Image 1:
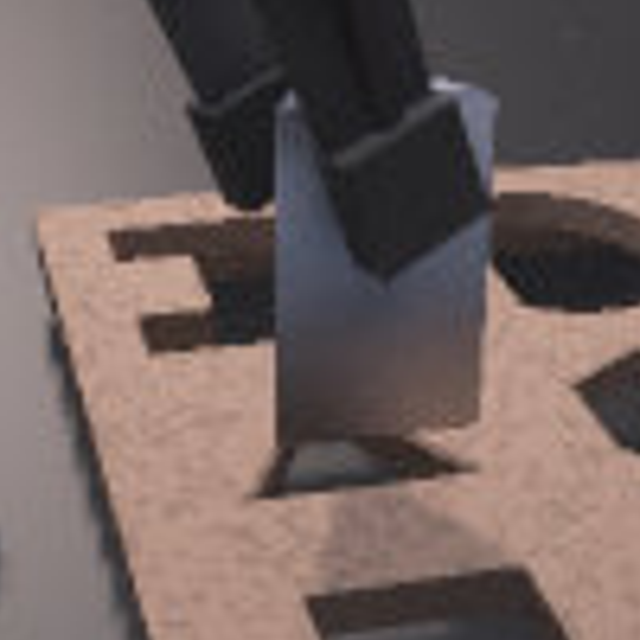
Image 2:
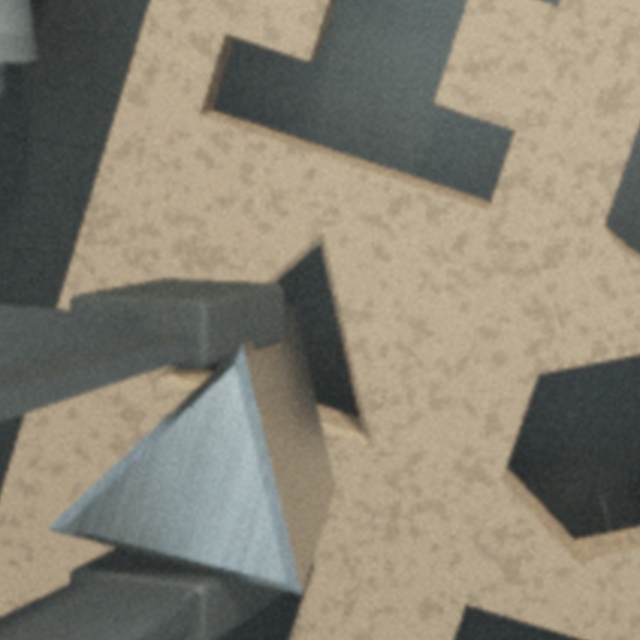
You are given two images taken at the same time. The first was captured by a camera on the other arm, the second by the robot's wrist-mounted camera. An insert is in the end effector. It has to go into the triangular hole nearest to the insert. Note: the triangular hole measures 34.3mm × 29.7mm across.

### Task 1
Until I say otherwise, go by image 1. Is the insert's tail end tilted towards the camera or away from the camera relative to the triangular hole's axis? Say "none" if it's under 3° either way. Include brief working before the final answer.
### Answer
If it were straight, the insert would be seen about 58° from end-on
It's seen about 67° from end-on
Its tail end leans 67 - 58 = 9° away from the camera, so its leading end points towards the camera
Final answer: away

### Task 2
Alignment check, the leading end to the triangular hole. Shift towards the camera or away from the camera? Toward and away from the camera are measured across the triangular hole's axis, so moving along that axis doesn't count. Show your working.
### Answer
Image 1: leading end at (360, 417), triangular hole at (347, 447)
Image 2: leading end at (260, 404), triangular hole at (283, 353)
Let g be the gap along the axis, d the offset away from image 1's camera, and s the offset to the right in image 1
s ≈ 1.7 mm
In image 1 it looks 4.4 mm out along the axis: 0.83 g + 0.55 d = 4.4
In image 2 it looks 8.6 mm out along the axis: 0.35 g - 0.94 d + 0.05 s = 8.6
Solving: g = 9.1 mm, d = -5.7 mm
Final answer: away

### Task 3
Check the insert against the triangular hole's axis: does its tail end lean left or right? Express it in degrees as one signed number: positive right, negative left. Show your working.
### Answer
Leading end at (360, 417)
20 mm back along its center line: (363, 288)
If it were straight, that would be at (366, 297)
The difference has a component of 4.0 px left
At about 7.06 px/mm, that's 4.0 / 7.06 = 0.6 mm
Its tail end leans asin(0.6 / 20) = 2° that way, so its leading end points right
Final answer: -2
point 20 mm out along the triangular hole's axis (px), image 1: (353, 333)
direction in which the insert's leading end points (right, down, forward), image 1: [0.02, 0.91, 0.42]
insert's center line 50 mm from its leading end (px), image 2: (196, 491)
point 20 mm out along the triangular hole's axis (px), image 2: (257, 393)
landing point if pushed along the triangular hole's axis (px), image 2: (271, 385)
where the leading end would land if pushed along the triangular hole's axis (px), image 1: (357, 468)
